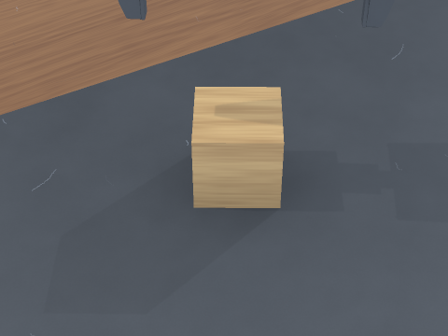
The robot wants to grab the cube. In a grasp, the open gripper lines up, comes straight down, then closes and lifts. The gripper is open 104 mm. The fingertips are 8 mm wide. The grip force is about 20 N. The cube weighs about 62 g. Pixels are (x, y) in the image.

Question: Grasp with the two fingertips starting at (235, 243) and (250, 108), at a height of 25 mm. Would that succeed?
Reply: Yes.
